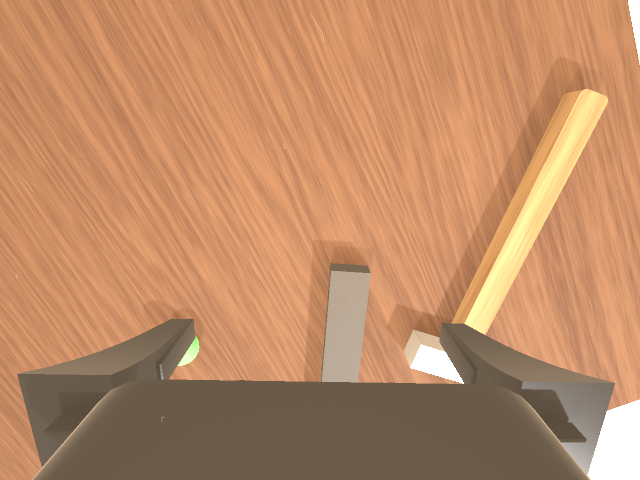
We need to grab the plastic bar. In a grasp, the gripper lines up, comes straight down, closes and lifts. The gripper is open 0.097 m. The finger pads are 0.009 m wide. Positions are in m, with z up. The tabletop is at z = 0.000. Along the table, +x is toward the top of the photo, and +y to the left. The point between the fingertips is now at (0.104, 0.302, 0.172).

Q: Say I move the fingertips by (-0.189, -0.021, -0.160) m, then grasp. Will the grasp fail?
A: No.

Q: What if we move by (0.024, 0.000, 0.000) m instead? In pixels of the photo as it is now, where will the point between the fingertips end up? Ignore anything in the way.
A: (317, 272)

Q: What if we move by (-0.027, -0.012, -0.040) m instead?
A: (341, 335)

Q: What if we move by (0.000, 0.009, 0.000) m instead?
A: (295, 330)

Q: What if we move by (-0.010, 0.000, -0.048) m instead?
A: (318, 298)
